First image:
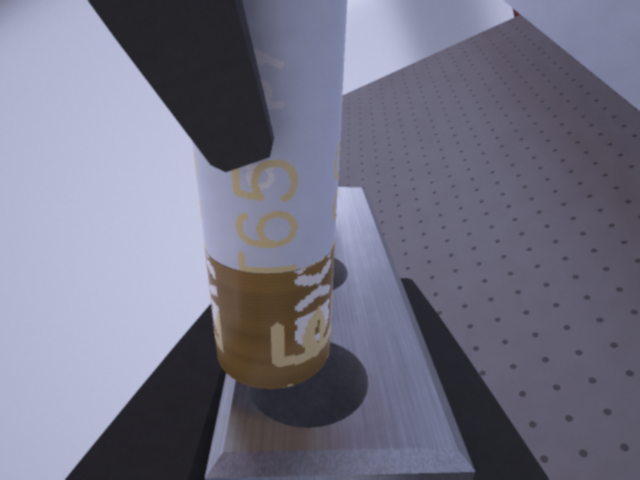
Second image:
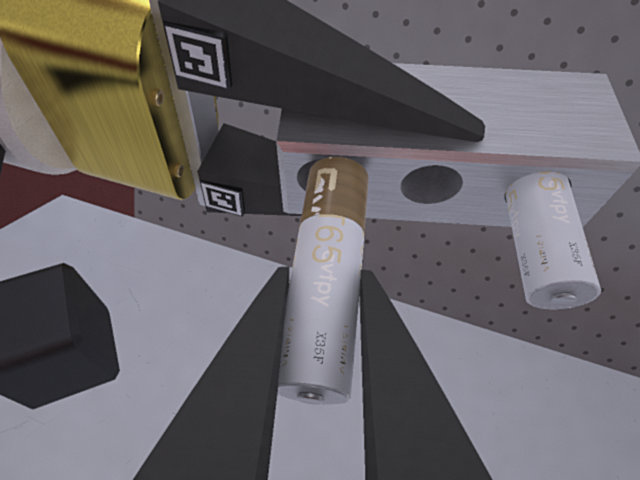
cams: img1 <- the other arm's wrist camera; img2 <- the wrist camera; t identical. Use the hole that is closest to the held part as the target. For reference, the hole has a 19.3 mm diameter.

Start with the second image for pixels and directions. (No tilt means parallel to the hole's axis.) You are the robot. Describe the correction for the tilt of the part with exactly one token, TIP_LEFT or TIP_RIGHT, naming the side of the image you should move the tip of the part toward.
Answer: TIP_LEFT

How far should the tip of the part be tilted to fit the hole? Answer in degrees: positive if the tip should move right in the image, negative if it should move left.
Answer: -3°

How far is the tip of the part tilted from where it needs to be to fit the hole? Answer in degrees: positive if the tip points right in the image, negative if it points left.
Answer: +3°

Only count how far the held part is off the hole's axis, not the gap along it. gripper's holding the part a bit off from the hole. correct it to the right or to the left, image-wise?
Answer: to the left

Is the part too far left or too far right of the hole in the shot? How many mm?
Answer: Right, 3.7 mm

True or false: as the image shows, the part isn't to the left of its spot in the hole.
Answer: True

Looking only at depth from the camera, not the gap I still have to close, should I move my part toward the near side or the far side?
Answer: Toward the far side.

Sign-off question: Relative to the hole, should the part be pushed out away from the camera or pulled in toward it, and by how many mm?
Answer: Out away from the camera, 5.6 mm

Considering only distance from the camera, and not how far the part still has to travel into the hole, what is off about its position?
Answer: It is too close to the camera
